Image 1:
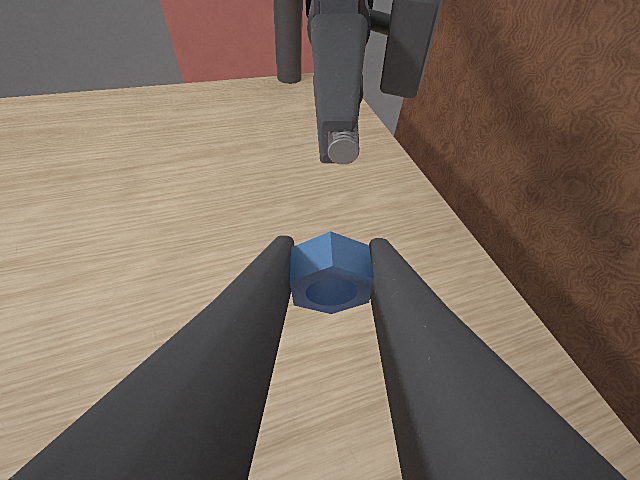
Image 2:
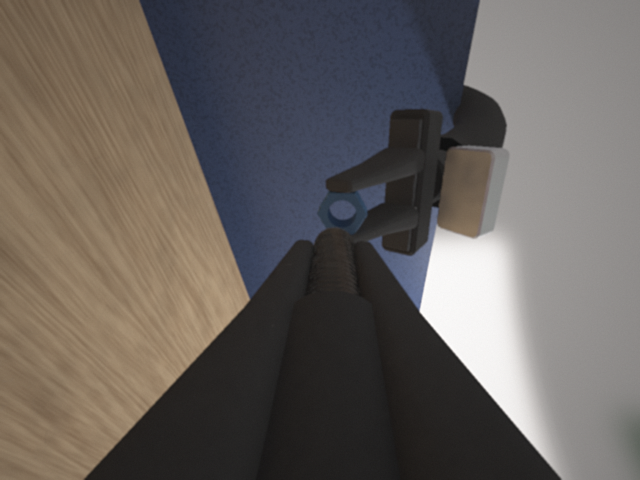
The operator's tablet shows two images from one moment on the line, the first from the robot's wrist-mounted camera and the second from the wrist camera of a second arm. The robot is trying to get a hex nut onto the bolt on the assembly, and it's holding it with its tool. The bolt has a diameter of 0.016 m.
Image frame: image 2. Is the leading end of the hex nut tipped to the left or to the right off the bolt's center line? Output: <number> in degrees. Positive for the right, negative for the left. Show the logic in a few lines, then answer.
Leading end at (341, 214)
10 mm back along its center line: (342, 208)
If it were straight, that would be at (341, 210)
The difference has a component of 1.1 px to the right
At about 1.63 px/mm, that's 1.1 / 1.63 = 0.7 mm
Its back end leans asin(0.7 / 10) = 4° that way, so its leading end points to the left
Answer: -4
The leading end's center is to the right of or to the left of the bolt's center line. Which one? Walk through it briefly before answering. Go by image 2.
Leading end at (341, 214), bolt at (334, 246)
Gap along the axis ≈ 64.5 mm
Pushed straight on, it lands at (344, 258)
Its miss has a component of 10.3 px to the right
Scale that way ≈ 2.61 px/mm
Offset = 10.3 / 2.61 = 3.9 mm
Answer: right
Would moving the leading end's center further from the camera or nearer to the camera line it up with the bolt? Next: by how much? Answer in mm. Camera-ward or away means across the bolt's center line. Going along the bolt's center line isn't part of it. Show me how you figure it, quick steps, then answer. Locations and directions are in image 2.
Image 2: leading end at (341, 214), bolt at (334, 246)
Image 1: leading end at (329, 258), bolt at (343, 152)
Let g be the gap along the axis, d the offset away from image 2's camera, and s the offset to the right in image 2
s ≈ 3.9 mm
In image 2 it looks 18.7 mm out along the axis: 0.36 g - 0.93 d + 0.04 s = 18.7
In image 1 it looks 35.6 mm out along the axis: 0.61 g - 0.07 d - 0.79 s = 35.6
Solving: g = 64.0 mm, d = 4.8 mm
Answer: nearer, 4.8 mm
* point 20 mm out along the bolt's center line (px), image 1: (343, 180)
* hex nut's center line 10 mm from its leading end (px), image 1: (331, 283)
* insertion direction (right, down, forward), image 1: [0.03, -0.80, 0.60]
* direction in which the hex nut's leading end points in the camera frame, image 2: [-0.10, 0.41, -0.91]
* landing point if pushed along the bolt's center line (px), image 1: (333, 145)
